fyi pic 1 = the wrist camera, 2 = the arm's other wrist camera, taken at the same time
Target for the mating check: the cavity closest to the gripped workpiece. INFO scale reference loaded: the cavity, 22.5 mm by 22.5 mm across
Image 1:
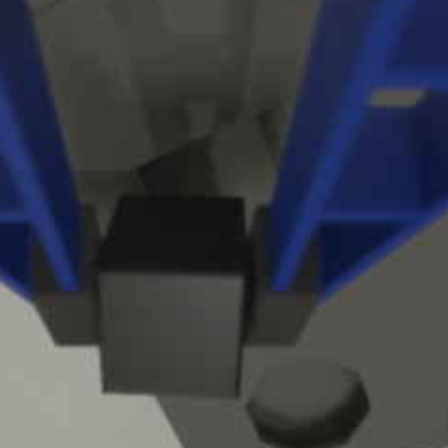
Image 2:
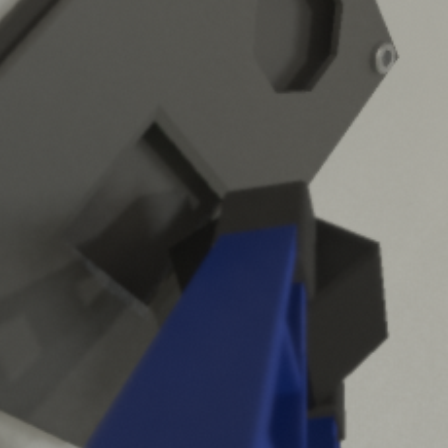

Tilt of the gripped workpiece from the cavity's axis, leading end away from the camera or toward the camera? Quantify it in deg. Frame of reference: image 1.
Away, 1°
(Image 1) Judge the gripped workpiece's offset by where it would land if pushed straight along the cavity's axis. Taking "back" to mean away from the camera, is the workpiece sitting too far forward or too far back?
too far back
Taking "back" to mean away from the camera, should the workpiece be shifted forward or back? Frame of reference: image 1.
forward
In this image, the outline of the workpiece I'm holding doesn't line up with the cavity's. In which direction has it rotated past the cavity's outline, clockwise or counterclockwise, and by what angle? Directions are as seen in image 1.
Clockwise, 24°.
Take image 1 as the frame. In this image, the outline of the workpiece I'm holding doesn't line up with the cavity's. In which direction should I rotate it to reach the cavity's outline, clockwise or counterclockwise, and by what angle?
Counterclockwise, 24°.
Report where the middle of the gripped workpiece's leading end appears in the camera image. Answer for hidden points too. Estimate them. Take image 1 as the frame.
(181, 252)
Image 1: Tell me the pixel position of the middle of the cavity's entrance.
(226, 207)
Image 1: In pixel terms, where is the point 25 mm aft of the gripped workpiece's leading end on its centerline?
(170, 334)
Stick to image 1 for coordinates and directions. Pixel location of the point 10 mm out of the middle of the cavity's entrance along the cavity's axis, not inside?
(226, 232)
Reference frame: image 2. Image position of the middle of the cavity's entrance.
(154, 219)
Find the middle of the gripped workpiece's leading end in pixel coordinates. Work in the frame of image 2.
(222, 263)
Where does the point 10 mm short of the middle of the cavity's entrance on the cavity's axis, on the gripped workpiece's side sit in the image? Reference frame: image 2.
(195, 238)
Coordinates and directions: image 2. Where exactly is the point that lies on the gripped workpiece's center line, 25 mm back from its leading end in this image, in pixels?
(342, 325)
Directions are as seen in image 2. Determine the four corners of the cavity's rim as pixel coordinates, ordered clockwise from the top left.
(158, 120), (228, 203), (150, 309), (63, 238)
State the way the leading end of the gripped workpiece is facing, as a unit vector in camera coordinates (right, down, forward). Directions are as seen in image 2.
[-0.73, -0.31, 0.61]
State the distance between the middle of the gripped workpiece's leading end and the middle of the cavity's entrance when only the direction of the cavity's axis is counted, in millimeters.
11 mm
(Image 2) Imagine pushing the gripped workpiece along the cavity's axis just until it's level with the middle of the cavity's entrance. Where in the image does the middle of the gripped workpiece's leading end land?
(178, 242)
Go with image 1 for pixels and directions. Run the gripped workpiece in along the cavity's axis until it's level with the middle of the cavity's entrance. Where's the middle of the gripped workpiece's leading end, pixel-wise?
(185, 225)
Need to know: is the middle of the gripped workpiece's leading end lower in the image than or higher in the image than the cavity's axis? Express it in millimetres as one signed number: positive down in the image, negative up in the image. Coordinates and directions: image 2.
2
